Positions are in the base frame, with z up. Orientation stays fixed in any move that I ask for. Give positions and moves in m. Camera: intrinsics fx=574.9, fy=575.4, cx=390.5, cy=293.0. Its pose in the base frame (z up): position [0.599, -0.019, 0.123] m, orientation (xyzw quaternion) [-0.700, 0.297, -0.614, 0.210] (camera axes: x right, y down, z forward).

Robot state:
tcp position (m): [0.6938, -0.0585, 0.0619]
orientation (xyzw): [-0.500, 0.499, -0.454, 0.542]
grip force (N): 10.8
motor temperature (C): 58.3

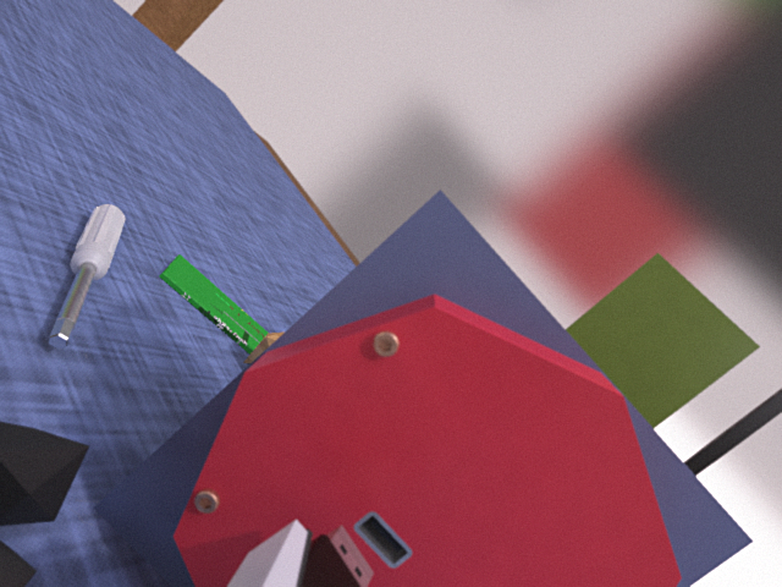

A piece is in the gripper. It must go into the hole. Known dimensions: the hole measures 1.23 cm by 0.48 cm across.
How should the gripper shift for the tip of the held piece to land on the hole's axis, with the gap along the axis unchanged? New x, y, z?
[0.6938, -0.0653, 0.0639]
